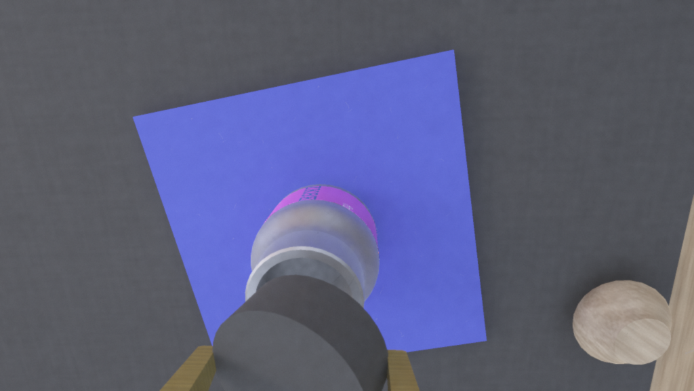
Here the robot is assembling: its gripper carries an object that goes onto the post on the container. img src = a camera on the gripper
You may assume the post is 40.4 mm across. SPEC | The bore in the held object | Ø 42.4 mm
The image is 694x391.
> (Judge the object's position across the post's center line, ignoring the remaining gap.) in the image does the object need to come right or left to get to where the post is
left
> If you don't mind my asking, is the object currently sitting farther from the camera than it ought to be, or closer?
farther
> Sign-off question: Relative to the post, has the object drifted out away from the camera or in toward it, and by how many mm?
Out away from the camera, 2.4 mm
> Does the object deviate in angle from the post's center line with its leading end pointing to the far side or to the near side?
near side
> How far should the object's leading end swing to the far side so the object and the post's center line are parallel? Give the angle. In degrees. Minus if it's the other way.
10
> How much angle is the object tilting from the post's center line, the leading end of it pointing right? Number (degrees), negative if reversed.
19
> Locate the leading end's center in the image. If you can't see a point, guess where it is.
(314, 342)
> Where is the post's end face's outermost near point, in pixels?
(315, 251)
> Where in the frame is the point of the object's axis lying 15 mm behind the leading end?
(288, 380)
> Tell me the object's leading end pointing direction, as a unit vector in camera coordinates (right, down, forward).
[0.38, -0.34, 0.86]
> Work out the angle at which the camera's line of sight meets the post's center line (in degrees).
33°
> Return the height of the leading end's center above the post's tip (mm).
15.4 mm
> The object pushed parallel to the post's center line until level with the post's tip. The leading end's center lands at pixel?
(320, 312)
